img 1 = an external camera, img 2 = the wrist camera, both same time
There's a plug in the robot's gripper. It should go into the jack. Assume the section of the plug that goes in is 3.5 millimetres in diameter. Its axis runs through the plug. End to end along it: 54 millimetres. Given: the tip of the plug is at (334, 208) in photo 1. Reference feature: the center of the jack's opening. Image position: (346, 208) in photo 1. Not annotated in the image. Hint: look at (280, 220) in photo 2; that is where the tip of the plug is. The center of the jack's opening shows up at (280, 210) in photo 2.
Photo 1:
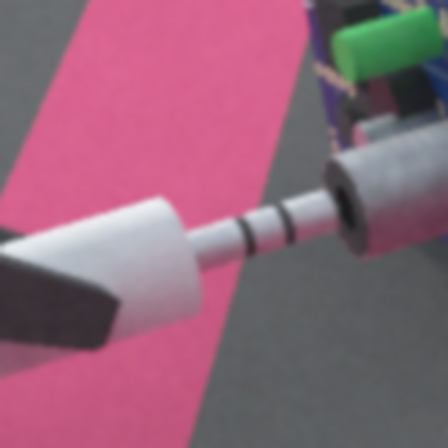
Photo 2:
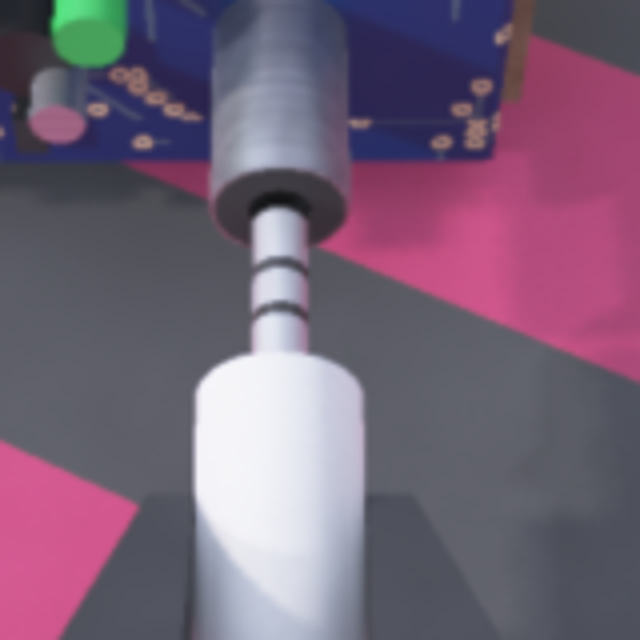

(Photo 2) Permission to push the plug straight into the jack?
Yes. It's lined up and straight, so slide it straight in.
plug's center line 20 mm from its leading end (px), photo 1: (107, 279)
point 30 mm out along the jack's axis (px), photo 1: (2, 316)
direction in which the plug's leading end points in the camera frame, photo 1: [0.82, -0.29, 0.49]
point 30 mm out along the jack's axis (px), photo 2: (280, 614)
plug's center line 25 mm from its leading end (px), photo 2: (279, 553)
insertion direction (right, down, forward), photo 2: [0.00, -0.88, 0.48]
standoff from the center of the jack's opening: 1.0 mm
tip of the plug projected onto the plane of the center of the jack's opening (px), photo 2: (280, 207)
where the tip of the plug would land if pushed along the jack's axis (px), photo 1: (345, 205)

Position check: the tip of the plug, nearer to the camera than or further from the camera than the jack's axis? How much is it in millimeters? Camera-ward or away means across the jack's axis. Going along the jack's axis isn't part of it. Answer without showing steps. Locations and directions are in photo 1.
nearer, 0.1 mm
